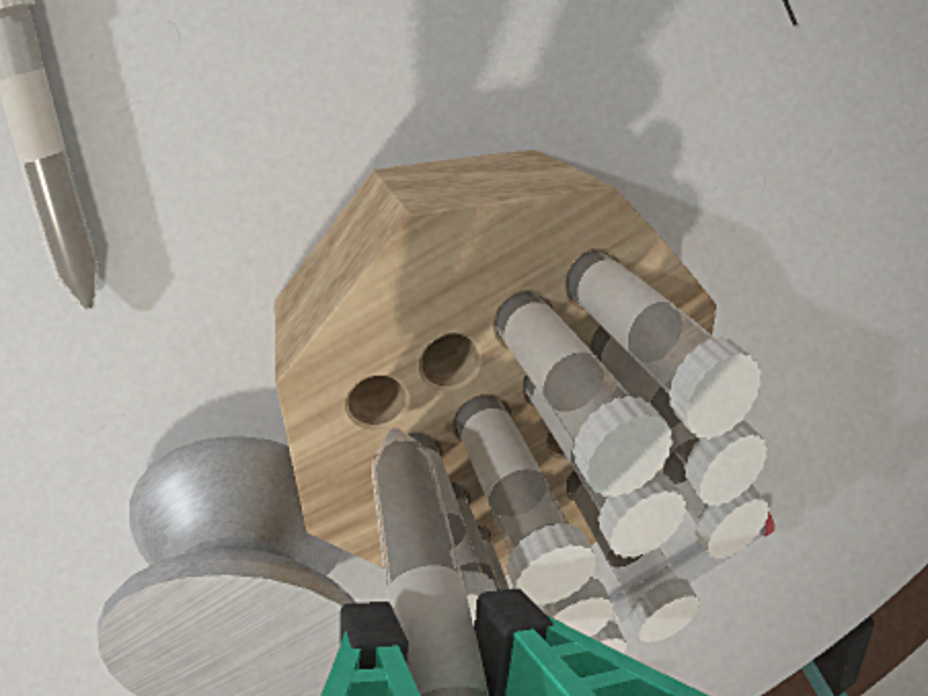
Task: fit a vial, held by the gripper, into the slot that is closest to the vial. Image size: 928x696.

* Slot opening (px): (377, 402)
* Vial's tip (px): (395, 433)
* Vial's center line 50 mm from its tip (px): (421, 571)
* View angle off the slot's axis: 34 degrees
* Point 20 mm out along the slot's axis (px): (389, 444)
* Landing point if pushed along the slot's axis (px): (389, 414)
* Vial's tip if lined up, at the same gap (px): (382, 422)
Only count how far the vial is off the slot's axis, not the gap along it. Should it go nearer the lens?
Yes
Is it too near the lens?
No
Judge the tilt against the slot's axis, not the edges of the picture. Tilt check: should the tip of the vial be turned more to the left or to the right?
left
